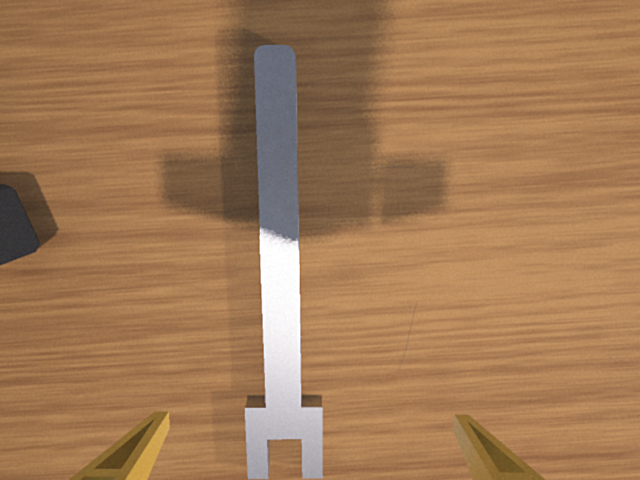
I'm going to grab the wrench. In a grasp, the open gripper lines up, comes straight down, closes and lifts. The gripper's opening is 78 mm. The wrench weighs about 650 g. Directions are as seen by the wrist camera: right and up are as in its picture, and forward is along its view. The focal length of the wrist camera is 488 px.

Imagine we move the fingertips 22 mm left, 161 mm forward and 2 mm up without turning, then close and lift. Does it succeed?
Yes

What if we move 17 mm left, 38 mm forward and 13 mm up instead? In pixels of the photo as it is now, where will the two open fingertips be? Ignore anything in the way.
(153, 342) and (374, 345)
